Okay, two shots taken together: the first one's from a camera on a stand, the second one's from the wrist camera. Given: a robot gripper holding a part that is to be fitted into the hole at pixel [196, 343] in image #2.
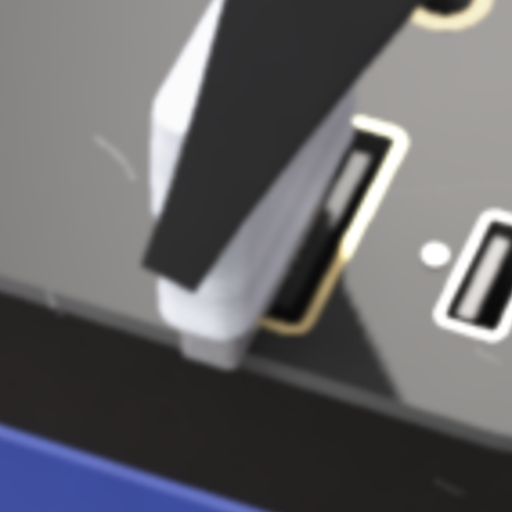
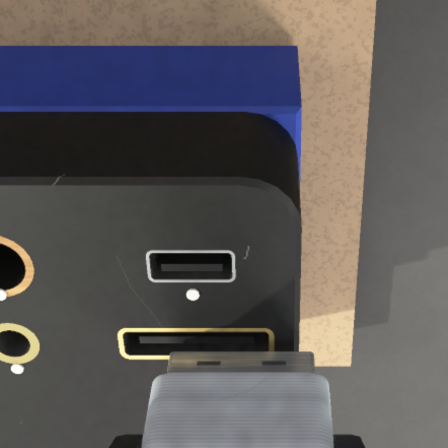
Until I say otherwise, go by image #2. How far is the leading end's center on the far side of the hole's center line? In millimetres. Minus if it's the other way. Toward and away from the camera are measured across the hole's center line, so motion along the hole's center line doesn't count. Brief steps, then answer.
Image #2: leading end at (242, 361), hole at (196, 343)
Image #1: leading end at (260, 264), hole at (323, 222)
Let g be the gap along the axis, d the offset away from image #2's camera, and s the offset to the right in image #2
s ≈ 7.9 mm
In image #2 it looks 2.2 mm out along the axis: 0.69 g + 0.72 d - 0.03 s = 2.2
In image #1 it looks -5.4 mm across the axis (right is positive): -0.89 d - 0.46 s = -5.4
Solving: g = 1.5 mm, d = 2.0 mm
=> 2.0
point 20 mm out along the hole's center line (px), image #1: (323, 68)
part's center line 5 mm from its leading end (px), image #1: (259, 227)
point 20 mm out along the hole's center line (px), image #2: (184, 440)
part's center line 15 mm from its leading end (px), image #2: (238, 433)
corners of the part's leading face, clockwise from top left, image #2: (169, 350), (314, 350), (313, 372), (171, 372)
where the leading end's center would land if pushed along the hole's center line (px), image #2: (242, 355)
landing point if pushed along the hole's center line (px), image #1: (261, 274)

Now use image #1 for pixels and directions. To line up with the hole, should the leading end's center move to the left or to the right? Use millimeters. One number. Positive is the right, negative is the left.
5.5
